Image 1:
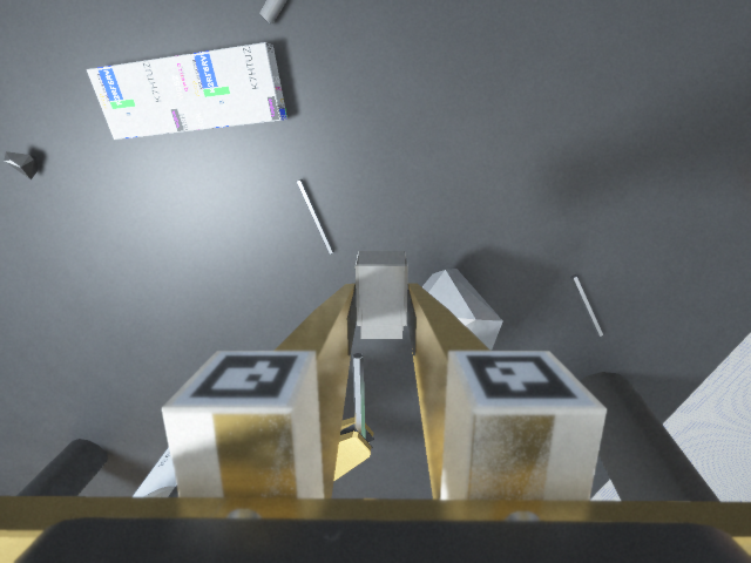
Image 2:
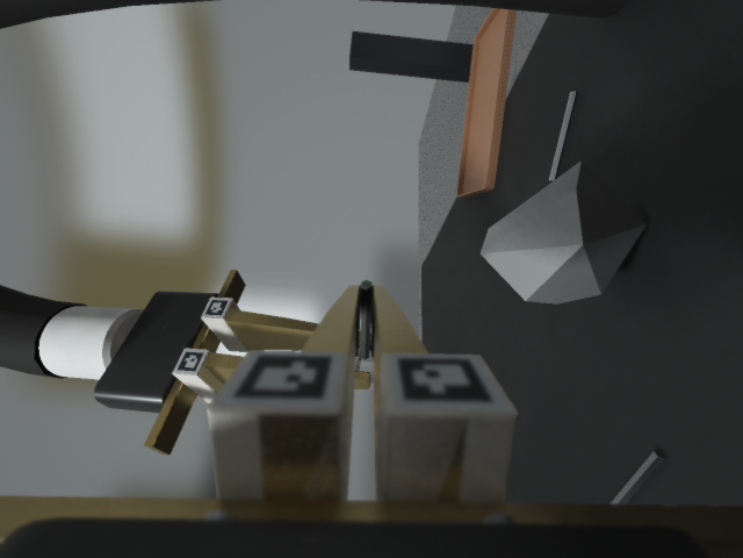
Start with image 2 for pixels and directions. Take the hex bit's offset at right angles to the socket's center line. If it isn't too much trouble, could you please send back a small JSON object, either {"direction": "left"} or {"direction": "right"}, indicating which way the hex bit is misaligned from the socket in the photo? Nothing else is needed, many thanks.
{"direction": "left"}
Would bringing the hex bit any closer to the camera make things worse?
Yes
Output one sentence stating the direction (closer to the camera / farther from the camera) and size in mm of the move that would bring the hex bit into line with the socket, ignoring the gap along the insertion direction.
Move it 11 mm farther from the camera.
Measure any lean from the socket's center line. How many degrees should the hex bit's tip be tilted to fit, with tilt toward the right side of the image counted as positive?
2°
